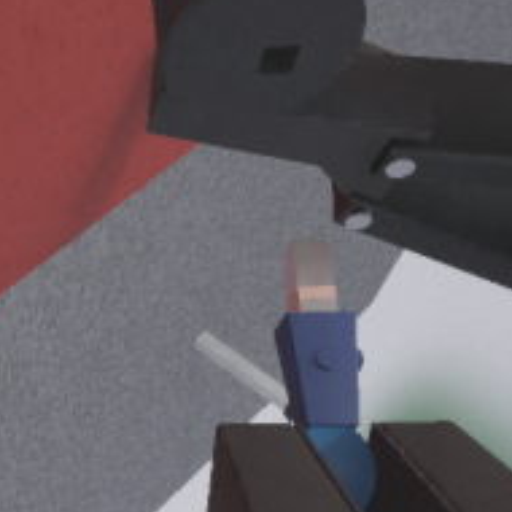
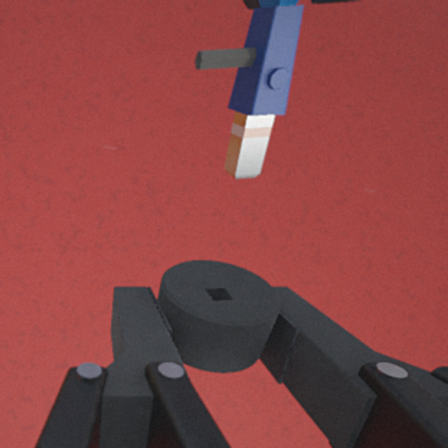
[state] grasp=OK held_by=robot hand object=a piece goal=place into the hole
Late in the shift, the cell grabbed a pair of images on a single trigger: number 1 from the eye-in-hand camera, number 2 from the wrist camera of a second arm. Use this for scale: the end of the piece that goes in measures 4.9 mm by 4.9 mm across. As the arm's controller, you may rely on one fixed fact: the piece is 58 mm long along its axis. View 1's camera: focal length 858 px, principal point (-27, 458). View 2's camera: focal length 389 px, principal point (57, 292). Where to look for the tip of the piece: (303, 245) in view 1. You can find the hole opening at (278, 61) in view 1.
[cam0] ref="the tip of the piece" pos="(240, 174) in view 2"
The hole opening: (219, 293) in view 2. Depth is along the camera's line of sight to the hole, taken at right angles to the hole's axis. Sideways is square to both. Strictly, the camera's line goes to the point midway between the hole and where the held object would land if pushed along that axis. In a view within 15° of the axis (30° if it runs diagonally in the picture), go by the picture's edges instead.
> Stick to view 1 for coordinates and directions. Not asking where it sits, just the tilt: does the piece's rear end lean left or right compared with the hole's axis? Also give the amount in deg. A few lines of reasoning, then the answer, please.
Tip at (303, 245)
30 mm back along its center line: (330, 450)
If it were straight, that would be at (339, 445)
The difference has a component of 10.1 px left
At about 8.46 px/mm, that's 10.1 / 8.46 = 1.2 mm
Its rear end leans asin(1.2 / 30) = 2° that way, so its tip points right
=> Left, 2°
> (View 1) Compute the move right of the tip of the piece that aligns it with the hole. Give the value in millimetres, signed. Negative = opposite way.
1.0
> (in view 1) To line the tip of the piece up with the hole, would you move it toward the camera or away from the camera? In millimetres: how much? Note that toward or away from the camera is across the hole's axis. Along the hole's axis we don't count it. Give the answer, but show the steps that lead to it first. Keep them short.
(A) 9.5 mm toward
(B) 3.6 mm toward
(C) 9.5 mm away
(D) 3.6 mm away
View 1: tip at (303, 245), hole at (278, 61)
View 2: tip at (240, 174), hole at (219, 293)
Let g be the gap along the axis, d the offset away from view 1's camera, and s the offset to the right in view 1
s ≈ -1.0 mm
In view 1 it looks 24.3 mm out along the axis: 0.73 g + 0.68 d = 24.3
In view 2 it looks 24.1 mm out along the axis: 0.85 g - 0.44 d - 0.3 s = 24.1
Solving: g = 29.9 mm, d = 3.6 mm
=> B
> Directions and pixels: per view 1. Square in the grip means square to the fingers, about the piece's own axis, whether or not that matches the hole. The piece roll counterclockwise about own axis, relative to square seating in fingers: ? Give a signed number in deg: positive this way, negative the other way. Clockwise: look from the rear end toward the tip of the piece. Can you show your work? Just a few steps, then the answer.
Across its tip, its midline runs from (289, 246) to (318, 245)
Square in the fingers, that would run from (289, 246) to (318, 245)
So it's rolled about 0°
=> 0
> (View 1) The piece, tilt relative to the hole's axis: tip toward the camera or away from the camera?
Toward
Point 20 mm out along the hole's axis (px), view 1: (298, 170)
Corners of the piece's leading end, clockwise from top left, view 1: (294, 238), (323, 237), (313, 253), (285, 253)
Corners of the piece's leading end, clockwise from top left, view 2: (226, 172), (245, 171), (255, 177), (235, 178)
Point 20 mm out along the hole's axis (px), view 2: (242, 219)
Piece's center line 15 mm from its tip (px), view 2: (259, 91)
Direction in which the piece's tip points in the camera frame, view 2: [0.05, 0.82, 0.56]
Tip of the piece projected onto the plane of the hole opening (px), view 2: (205, 295)
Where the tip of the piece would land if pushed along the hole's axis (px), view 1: (274, 79)
